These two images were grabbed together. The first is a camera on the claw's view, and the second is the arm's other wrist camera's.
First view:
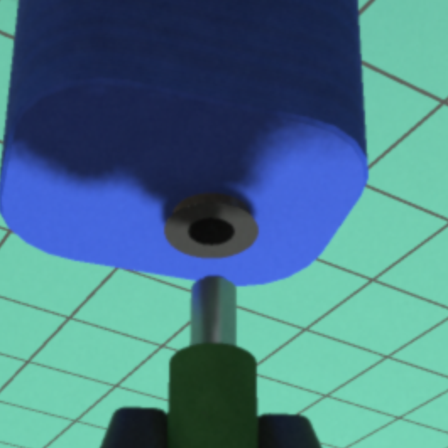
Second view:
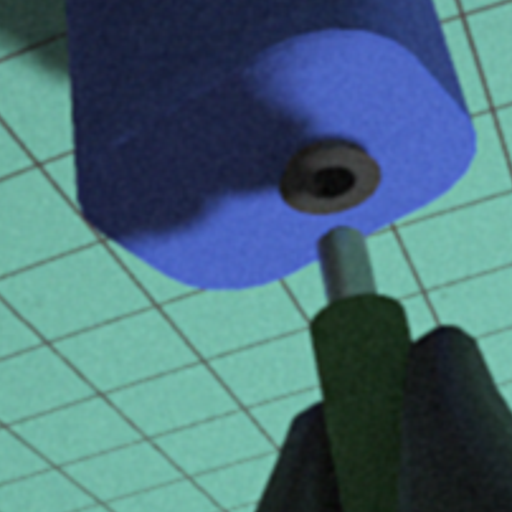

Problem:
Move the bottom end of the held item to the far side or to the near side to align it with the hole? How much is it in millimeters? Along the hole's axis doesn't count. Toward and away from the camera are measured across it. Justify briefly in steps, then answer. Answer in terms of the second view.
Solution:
The second view: tip at (339, 236), hole at (330, 182)
The first view: tip at (213, 283), hole at (211, 231)
Let g be the gap along the axis, d the offset away from the second view's camera, and s the offset to the right in the second view
s ≈ -0.3 mm
In the second view it looks 5.9 mm out along the axis: 0.78 g + 0.62 d = 5.9
In the first view it looks 0.4 mm across the axis (right is positive): -0.65 d + 0.76 s = 0.4
Solving: g = 8.3 mm, d = -1.0 mm
Final answer: far side, 1.0 mm

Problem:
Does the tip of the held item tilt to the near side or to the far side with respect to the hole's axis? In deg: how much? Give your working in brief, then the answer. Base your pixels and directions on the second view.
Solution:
If it were straight, the held item would be seen about 54° from end-on
It's seen about 54° from end-on
Its tail end leans 54 - 54 = 0°
Final answer: 0°
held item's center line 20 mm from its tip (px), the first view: (212, 434)
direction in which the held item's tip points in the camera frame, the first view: [0.02, -0.92, 0.40]
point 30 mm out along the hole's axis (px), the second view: (381, 416)
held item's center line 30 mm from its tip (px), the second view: (393, 487)
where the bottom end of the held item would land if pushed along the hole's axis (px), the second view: (326, 178)
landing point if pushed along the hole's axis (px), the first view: (214, 226)

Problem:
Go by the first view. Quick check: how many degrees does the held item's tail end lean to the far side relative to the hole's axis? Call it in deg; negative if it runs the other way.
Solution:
0

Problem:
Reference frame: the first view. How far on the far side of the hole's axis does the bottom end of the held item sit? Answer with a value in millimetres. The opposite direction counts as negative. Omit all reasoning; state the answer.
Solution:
-0.9

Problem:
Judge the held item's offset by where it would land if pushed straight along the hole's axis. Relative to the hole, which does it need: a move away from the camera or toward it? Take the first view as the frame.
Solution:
away
